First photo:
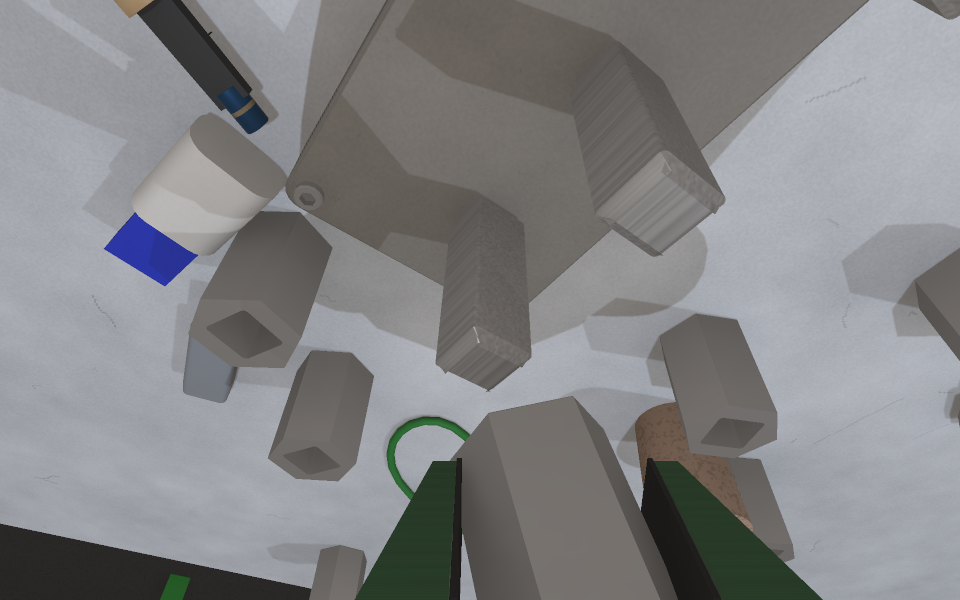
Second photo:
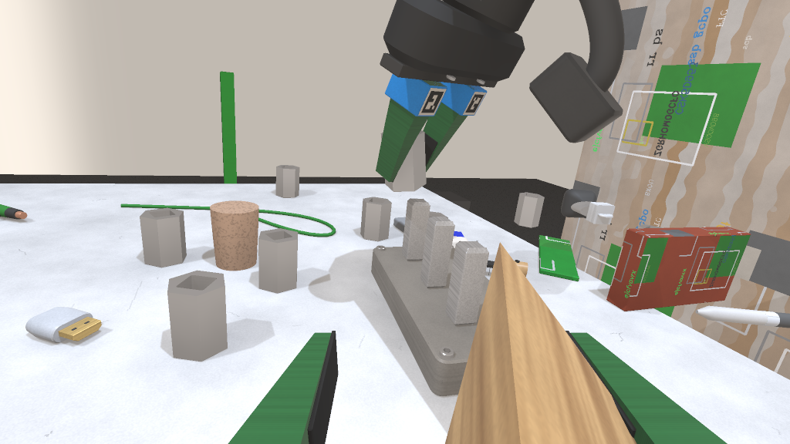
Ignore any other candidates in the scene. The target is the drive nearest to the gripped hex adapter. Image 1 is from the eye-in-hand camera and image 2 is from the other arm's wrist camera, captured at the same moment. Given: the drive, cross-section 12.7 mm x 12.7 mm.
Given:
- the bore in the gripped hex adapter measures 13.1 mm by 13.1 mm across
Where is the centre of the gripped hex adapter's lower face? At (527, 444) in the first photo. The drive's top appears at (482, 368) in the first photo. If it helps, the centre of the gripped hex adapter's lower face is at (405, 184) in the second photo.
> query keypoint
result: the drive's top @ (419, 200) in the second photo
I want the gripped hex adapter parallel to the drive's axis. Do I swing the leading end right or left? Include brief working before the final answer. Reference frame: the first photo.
Leading end at (527, 444)
20 mm back along its center line: (566, 563)
If it were straight, that would be at (532, 566)
The difference has a component of 34.8 px right
At about 7.02 px/mm, that's 34.8 / 7.02 = 5.0 mm
Its tail end leans asin(5.0 / 20) = 14° that way, so its leading end points left
Answer: Right
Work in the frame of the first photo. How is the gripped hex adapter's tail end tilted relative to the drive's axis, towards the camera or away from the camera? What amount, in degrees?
Away, 1°
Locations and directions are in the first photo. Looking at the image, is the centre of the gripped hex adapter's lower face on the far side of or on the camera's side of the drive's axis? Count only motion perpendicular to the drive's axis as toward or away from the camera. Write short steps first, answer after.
The first photo: leading end at (527, 444), drive at (482, 368)
The second photo: leading end at (405, 184), drive at (419, 200)
Let g be the gap along the axis, d the offset away from the first photo's camera, and s the offset to the right in the first photo
s ≈ 7.4 mm
In the first photo it looks 12.5 mm out along the axis: 0.77 g + 0.64 d - 0.03 s = 12.5
In the second photo it looks -10.1 mm across the axis (right is positive): -0.86 d - 0.51 s = -10.1
Solving: g = 10.4 mm, d = 7.4 mm
Answer: Far side
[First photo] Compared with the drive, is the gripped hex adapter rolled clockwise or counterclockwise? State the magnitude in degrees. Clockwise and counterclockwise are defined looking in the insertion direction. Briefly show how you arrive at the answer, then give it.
Across its leading end, its midline runs from (466, 437) to (580, 450)
Matched to the drive, that would run from (471, 432) to (575, 454)
So it's rolled about 7° counterclockwise
Answer: Counterclockwise, 7°
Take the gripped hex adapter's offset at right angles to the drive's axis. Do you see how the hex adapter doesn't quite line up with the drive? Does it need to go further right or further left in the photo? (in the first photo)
It needs to go further left.
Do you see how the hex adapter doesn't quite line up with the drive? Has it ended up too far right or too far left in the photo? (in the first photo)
It's ended up too far right.
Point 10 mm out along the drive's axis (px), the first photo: (481, 416)
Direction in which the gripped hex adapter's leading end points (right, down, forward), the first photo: [-0.22, -0.68, 0.70]
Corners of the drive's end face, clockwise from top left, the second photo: (409, 198), (423, 198), (429, 202), (414, 202)
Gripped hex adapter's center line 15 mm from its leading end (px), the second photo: (404, 163)
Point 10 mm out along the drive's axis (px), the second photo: (420, 185)
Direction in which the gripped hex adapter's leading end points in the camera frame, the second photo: [0.07, 0.87, 0.48]
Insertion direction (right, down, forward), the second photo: [-0.10, 0.95, 0.31]
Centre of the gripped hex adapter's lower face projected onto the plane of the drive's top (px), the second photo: (404, 199)
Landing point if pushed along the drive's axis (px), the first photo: (524, 394)
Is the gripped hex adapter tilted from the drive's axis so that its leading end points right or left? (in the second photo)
Right
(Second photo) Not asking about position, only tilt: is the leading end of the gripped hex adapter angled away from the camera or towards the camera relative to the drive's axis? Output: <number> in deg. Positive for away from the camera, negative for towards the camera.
12
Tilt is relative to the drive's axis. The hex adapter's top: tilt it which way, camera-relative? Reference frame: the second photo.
Away from the camera.
